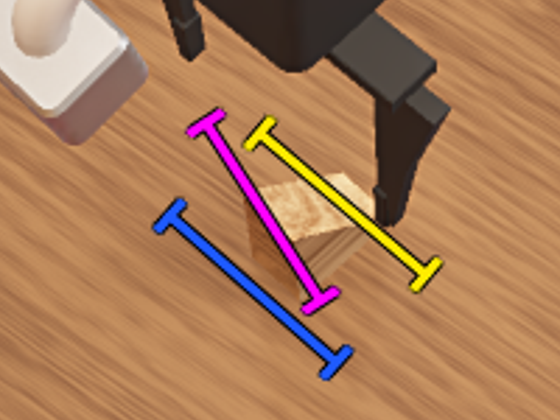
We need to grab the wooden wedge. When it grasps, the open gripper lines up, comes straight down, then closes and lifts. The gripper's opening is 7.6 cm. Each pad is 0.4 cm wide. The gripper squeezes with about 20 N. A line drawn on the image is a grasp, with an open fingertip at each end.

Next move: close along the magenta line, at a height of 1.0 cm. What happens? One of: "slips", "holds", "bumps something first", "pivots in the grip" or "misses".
holds
